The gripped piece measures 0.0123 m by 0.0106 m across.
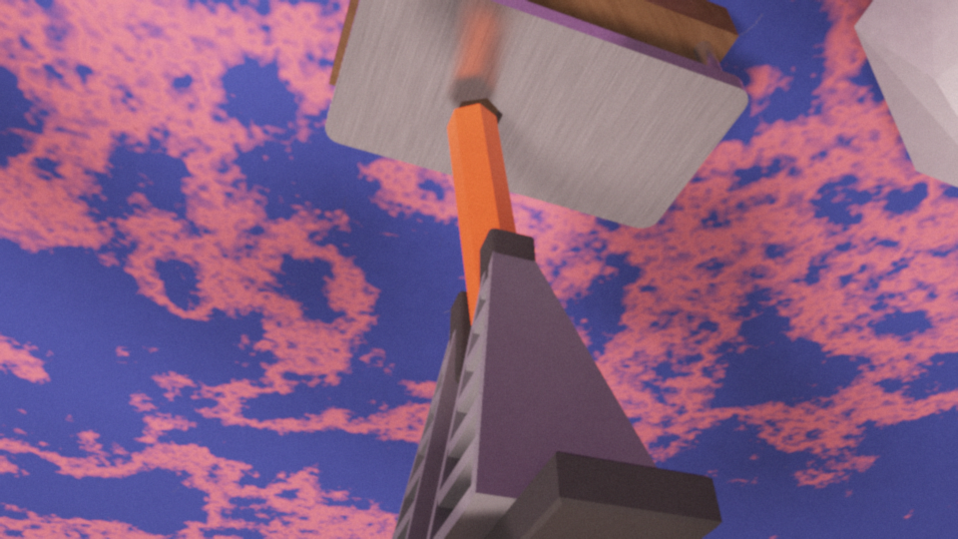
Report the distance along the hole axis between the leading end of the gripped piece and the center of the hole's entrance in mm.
5.5 mm
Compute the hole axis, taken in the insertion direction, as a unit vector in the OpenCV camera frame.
[0.00, -0.74, 0.67]
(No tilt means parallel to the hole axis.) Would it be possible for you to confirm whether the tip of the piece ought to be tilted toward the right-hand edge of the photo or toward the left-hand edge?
It ought to be tilted toward the right-hand edge.
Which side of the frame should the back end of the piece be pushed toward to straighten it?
Left
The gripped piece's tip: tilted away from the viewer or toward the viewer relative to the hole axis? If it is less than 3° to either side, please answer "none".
Toward
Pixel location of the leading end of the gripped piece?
(471, 121)
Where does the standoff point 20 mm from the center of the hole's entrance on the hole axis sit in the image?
(478, 169)
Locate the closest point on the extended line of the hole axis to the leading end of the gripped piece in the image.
(477, 131)
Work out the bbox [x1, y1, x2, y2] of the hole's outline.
[454, 98, 501, 136]
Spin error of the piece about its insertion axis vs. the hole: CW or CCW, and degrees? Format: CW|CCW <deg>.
CCW 2
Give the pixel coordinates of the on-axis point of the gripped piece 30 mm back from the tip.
(485, 218)
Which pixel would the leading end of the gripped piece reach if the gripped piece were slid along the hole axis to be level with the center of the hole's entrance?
(471, 108)
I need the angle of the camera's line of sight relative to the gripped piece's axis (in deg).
45°
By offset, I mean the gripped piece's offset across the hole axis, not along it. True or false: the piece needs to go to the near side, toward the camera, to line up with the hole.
False
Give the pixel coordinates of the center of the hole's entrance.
(477, 117)
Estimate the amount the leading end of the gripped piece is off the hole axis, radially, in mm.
3.3 mm
